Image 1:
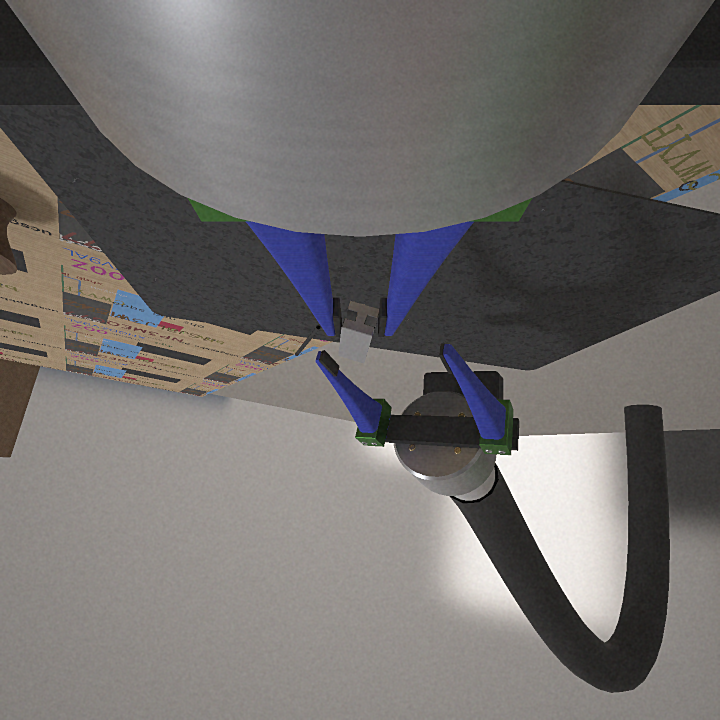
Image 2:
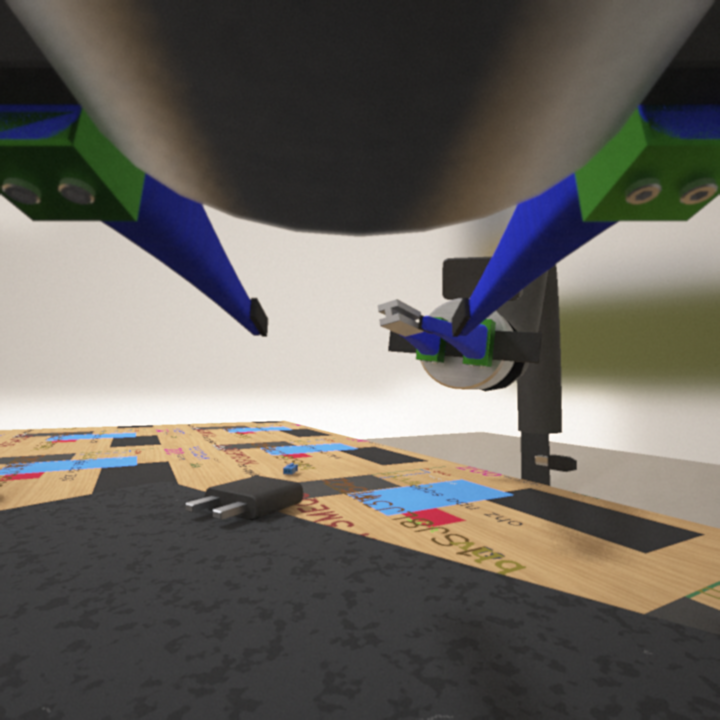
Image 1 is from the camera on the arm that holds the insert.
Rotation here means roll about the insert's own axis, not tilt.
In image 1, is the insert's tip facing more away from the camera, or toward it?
away

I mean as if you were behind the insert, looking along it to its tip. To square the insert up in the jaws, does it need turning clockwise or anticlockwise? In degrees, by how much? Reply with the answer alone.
16° anticlockwise

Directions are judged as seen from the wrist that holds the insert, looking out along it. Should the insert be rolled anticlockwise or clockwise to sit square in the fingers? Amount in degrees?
16° anticlockwise

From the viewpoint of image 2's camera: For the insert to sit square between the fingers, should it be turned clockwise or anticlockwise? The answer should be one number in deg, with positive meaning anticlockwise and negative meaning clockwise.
-16

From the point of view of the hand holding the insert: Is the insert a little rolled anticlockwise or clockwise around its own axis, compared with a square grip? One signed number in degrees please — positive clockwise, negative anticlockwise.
16
